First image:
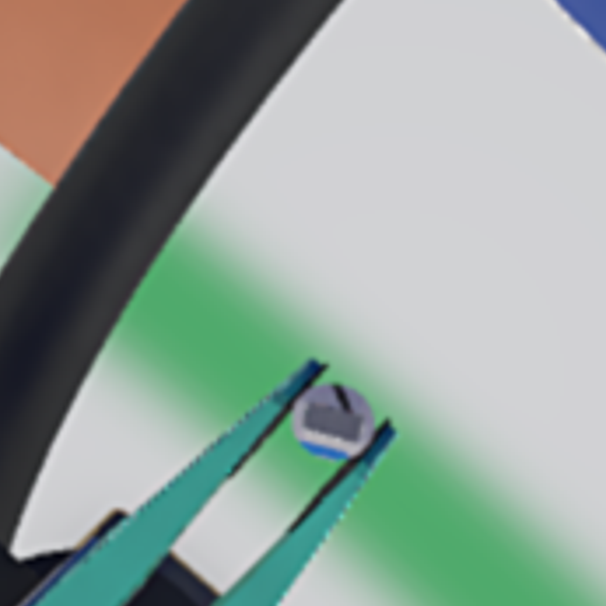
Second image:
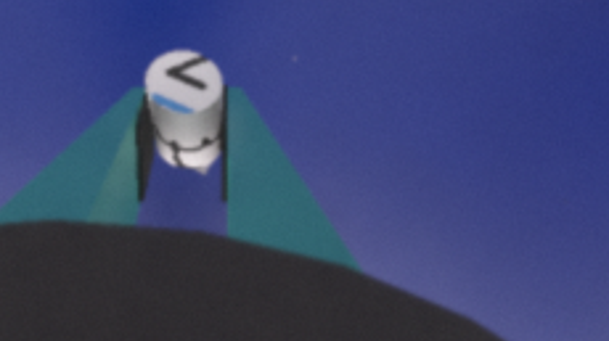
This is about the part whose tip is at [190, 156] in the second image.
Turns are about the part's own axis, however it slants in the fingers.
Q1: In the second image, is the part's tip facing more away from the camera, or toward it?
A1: Away
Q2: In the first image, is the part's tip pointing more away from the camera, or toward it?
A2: Toward
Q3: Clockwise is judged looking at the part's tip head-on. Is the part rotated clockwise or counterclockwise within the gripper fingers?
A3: Counterclockwise
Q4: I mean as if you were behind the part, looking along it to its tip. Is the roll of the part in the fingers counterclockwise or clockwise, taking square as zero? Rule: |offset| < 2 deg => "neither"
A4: Clockwise
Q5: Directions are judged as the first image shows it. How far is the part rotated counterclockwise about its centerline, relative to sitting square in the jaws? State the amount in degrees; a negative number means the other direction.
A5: 26.4
